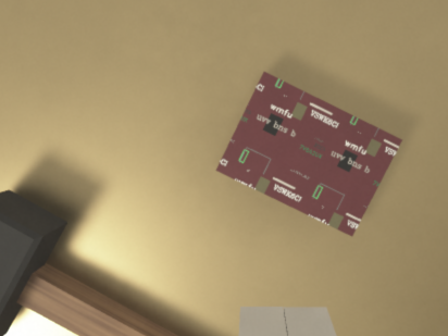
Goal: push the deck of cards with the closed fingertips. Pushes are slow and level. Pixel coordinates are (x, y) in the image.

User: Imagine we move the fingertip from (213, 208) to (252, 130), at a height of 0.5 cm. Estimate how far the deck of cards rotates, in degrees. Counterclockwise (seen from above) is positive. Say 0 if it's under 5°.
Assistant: -36

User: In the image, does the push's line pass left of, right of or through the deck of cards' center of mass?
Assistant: Left of it

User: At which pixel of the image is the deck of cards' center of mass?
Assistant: (306, 154)
